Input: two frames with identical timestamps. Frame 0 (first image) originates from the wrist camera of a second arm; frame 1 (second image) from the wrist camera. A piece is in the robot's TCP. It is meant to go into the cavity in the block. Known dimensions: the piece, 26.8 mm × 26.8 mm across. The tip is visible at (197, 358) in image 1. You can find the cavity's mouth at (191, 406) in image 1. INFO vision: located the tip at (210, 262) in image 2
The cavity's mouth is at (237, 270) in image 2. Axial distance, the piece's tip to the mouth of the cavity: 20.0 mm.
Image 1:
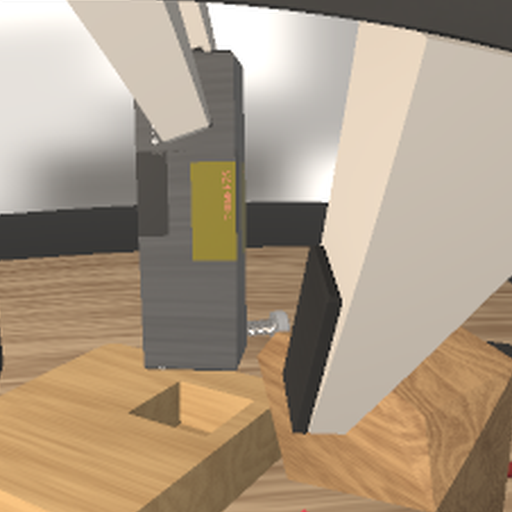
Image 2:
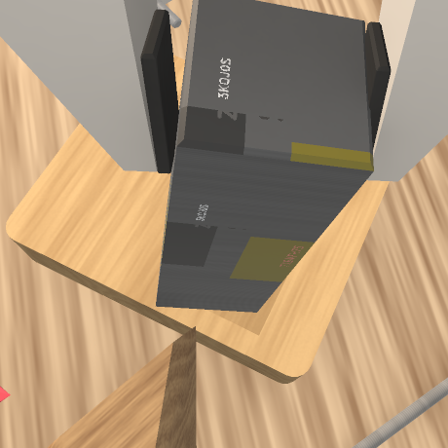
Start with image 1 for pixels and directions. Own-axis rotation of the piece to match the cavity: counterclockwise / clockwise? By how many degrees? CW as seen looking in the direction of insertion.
24° clockwise

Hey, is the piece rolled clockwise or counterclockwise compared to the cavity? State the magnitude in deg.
24° counterclockwise

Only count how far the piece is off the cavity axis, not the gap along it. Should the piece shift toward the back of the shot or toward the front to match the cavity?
Toward the back

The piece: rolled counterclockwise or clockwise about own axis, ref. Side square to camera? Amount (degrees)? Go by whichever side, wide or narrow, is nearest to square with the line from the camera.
10° clockwise

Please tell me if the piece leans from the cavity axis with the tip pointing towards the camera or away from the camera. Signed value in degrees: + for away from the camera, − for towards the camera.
-7

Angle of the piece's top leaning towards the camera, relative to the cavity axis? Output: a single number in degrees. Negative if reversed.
-7

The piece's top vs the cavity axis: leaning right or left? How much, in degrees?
1° left
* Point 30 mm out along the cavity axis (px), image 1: (190, 318)
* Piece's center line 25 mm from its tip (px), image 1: (196, 276)
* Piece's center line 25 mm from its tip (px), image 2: (222, 230)
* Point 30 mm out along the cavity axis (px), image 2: (241, 240)
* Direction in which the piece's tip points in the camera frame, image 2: [-0.25, 0.42, 0.87]
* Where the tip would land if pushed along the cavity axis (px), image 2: (210, 280)
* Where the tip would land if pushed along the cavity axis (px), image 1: (198, 418)

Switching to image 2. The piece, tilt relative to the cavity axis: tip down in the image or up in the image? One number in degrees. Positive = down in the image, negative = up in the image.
2
